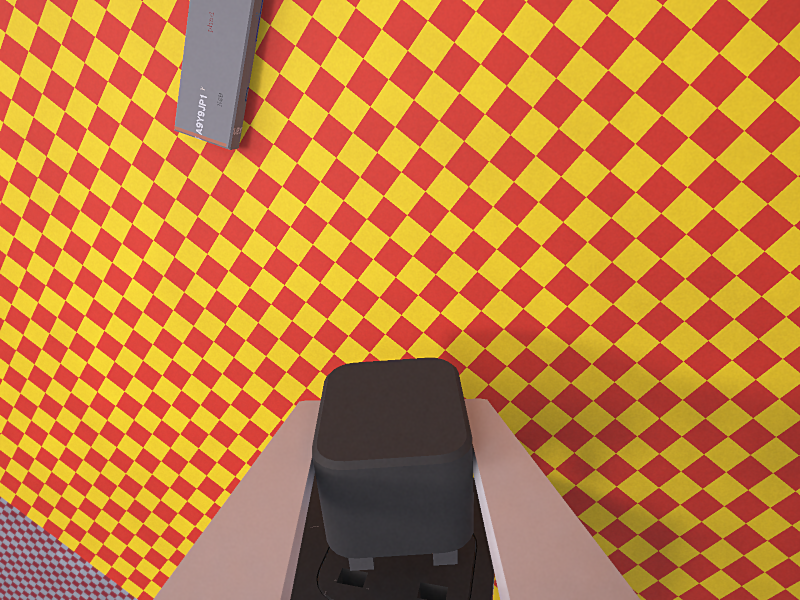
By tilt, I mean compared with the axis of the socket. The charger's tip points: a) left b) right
b
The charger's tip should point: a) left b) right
a
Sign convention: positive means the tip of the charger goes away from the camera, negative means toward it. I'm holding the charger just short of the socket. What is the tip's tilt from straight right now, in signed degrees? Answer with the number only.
5
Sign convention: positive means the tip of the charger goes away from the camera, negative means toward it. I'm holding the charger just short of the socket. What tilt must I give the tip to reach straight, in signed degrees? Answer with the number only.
-5
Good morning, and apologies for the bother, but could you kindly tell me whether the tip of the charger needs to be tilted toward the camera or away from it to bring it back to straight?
Toward
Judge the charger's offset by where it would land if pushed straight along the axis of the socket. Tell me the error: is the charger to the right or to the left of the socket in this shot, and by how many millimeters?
To the right, 1.0 millimeters
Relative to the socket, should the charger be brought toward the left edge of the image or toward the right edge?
It should be brought toward the left edge.
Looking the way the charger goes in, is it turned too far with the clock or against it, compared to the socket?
Against it
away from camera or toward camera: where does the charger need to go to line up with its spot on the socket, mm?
toward camera, 2.2 mm
